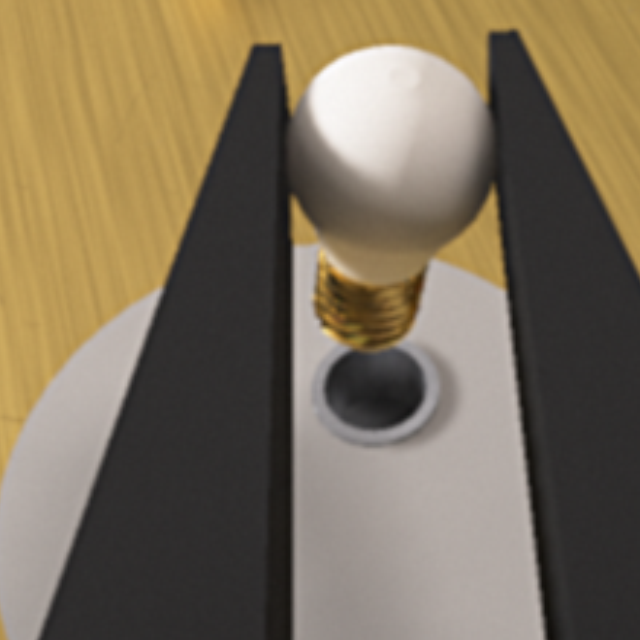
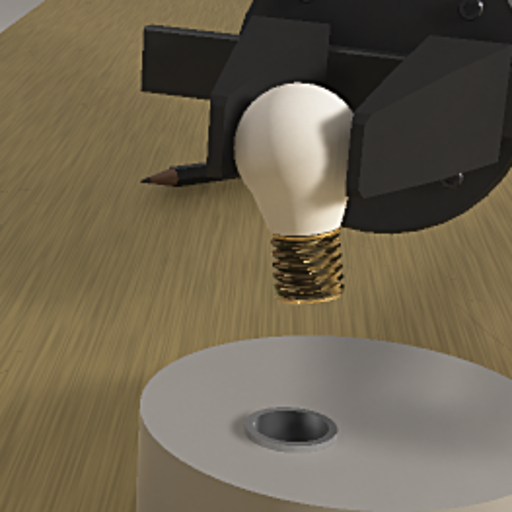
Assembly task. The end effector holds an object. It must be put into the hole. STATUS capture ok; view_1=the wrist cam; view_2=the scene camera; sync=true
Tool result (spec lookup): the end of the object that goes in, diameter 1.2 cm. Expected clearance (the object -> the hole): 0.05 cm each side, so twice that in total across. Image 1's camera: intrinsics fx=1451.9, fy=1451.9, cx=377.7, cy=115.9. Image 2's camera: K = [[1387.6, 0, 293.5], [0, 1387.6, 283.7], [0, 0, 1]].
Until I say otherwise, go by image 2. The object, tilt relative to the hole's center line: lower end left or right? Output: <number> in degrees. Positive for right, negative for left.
8.7

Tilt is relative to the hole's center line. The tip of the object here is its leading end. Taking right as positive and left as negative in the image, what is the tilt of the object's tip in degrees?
8.7°

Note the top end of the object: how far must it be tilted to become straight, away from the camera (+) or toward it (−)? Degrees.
-1.7°

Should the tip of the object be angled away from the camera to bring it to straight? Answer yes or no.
yes

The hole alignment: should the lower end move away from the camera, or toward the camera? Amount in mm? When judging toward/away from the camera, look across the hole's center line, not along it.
Toward, 4.7 mm

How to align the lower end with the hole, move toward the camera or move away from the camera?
Toward

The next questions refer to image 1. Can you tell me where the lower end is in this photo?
(365, 309)

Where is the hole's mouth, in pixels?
(375, 386)

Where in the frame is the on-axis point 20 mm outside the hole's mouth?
(367, 287)

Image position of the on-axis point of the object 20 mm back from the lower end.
(385, 189)

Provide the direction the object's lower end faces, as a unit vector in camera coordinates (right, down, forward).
[-0.11, 0.71, 0.70]

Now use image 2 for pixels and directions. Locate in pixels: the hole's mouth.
(291, 426)

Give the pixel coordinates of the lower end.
(309, 295)

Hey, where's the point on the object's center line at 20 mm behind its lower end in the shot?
(300, 179)

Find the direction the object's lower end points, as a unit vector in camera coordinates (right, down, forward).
[0.08, 0.96, 0.28]

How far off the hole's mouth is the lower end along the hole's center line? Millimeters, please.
22.2 mm

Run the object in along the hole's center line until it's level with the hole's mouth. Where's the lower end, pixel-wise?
(299, 415)

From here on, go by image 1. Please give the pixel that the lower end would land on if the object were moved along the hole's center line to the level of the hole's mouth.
(374, 420)
